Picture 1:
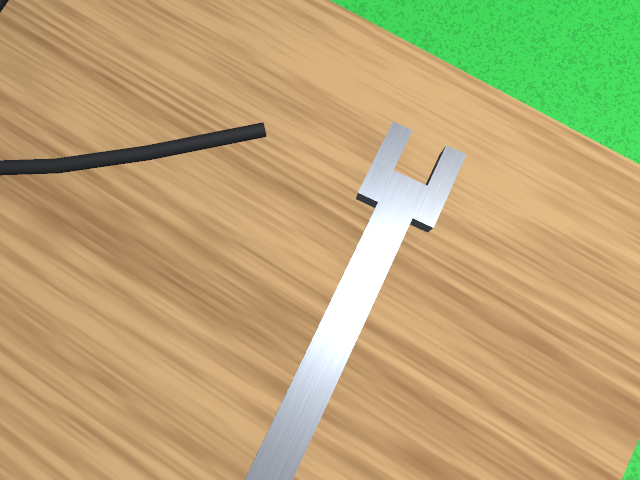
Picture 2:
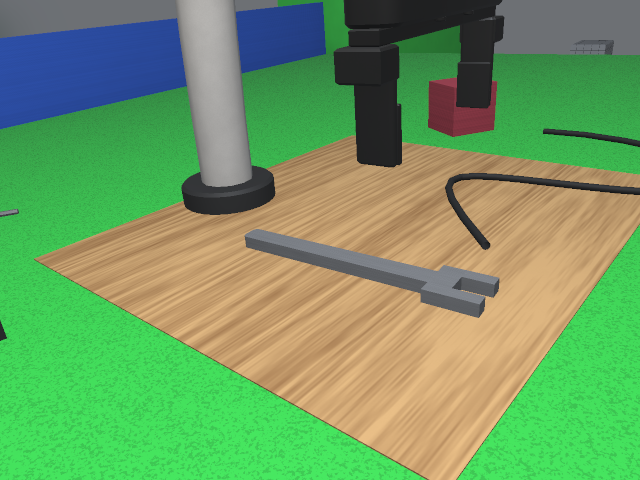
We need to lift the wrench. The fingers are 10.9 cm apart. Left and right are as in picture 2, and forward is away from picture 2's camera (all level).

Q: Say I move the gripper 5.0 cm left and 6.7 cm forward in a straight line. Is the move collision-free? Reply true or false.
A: true
